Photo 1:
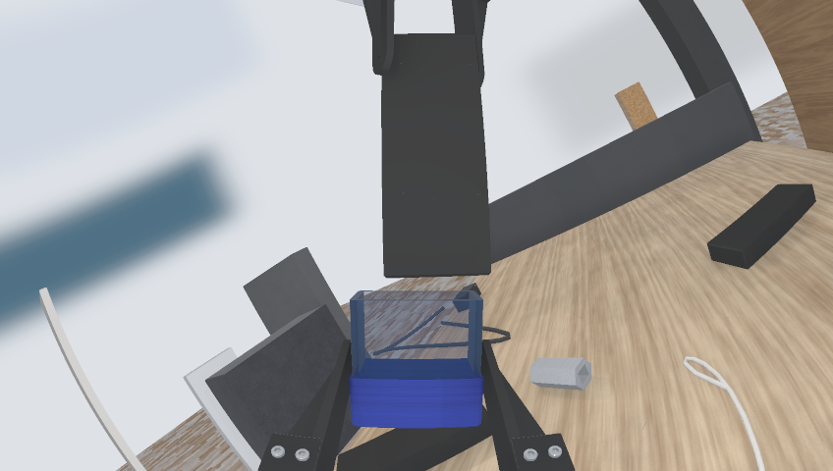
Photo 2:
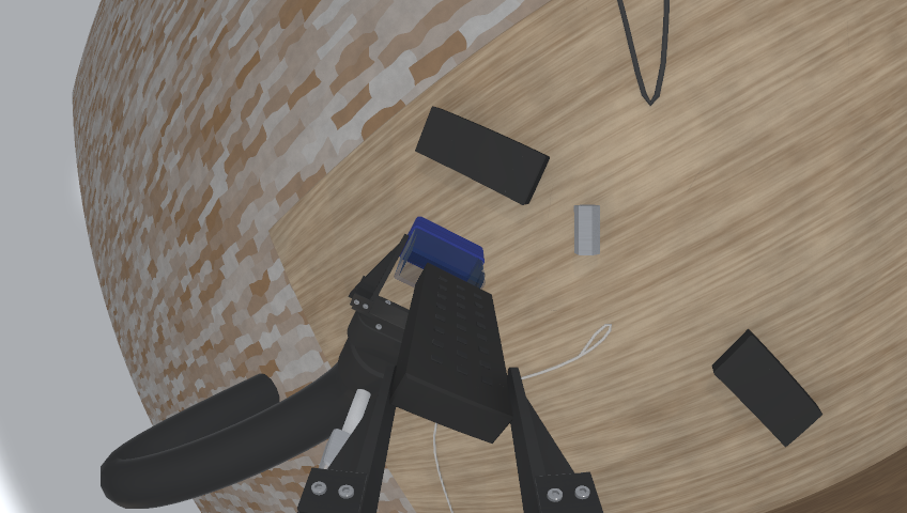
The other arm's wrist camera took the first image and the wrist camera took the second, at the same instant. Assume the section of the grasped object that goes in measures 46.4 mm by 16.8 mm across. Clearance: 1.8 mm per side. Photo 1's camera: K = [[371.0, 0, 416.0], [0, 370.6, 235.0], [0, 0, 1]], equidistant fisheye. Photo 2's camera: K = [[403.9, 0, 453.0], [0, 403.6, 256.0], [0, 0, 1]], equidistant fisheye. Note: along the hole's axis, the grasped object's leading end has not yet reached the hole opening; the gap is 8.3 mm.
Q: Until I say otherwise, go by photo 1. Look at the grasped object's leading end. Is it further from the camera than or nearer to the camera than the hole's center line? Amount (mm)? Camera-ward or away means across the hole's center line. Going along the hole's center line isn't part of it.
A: further, 3.2 mm

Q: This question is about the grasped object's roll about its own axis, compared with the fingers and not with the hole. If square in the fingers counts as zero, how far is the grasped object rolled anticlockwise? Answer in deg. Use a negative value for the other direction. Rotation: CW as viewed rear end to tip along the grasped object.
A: -27

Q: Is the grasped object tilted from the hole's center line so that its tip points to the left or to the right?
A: right

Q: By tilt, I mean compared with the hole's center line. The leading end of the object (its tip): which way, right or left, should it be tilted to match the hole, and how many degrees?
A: Left, 2°

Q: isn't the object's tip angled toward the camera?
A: yes

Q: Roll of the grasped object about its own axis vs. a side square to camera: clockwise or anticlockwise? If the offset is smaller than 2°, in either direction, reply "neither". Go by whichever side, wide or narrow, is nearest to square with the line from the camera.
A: anticlockwise
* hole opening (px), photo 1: (416, 295)
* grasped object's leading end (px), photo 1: (436, 276)
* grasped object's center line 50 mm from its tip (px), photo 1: (433, 167)
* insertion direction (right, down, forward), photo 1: [0.00, 1.00, 0.01]
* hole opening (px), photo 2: (439, 280)
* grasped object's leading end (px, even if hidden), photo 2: (453, 288)
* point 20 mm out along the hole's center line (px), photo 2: (438, 294)
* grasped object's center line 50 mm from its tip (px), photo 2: (453, 326)
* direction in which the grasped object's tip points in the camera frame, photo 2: [0.01, -0.33, 0.94]
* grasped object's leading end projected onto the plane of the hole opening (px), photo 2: (454, 282)
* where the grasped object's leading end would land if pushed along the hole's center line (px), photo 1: (436, 294)

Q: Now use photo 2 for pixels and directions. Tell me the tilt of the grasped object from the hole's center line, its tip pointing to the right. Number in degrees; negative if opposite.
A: 0

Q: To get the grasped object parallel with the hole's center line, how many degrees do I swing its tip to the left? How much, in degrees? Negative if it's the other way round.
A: 0
